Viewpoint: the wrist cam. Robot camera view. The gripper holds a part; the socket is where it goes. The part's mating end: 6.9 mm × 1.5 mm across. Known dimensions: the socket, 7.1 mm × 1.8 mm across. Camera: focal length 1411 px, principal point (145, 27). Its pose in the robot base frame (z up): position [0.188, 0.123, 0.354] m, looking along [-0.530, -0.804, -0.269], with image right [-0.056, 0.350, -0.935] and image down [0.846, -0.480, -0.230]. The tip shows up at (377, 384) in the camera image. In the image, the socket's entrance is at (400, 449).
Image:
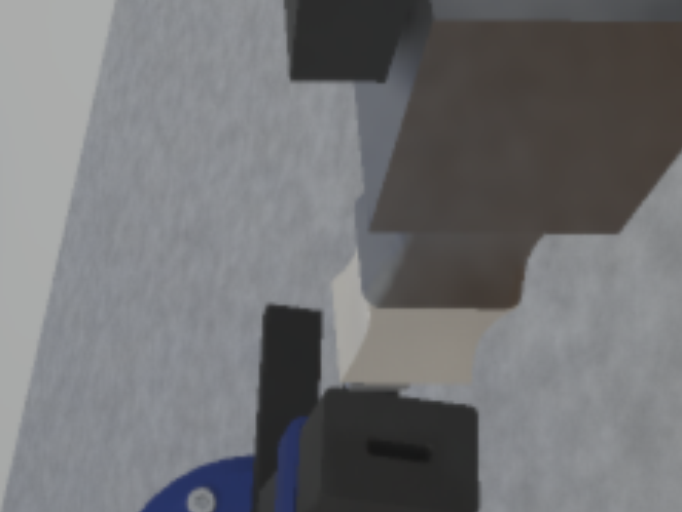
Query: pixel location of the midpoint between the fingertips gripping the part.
(535, 50)

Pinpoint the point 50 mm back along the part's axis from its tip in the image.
(478, 154)

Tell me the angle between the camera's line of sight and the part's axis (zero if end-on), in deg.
22°

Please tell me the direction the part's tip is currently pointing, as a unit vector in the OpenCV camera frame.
[-0.02, 0.56, 0.83]

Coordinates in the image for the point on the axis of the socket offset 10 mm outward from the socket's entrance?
(423, 424)

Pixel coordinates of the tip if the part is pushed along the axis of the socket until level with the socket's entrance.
(355, 414)

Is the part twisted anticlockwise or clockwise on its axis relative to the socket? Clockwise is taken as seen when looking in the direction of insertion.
anticlockwise

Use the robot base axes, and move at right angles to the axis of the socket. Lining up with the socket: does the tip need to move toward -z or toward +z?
-z

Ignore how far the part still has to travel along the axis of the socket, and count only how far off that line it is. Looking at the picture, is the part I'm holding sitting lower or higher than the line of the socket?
higher

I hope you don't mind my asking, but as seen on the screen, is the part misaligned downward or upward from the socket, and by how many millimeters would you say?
Upward, 3.8 mm

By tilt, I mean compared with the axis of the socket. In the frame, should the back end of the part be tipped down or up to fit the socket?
down

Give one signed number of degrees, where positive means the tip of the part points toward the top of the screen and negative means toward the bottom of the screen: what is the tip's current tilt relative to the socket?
-2

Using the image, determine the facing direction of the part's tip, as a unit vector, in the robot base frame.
[0.04, -0.94, -0.33]

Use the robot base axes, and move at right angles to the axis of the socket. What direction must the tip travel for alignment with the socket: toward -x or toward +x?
+x

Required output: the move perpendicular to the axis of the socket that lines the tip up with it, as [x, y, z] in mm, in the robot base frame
[3.5, 1.4, -4.8]

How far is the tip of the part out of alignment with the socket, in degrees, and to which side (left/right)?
4 degrees, right

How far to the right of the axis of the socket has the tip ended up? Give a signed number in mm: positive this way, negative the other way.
-4.8
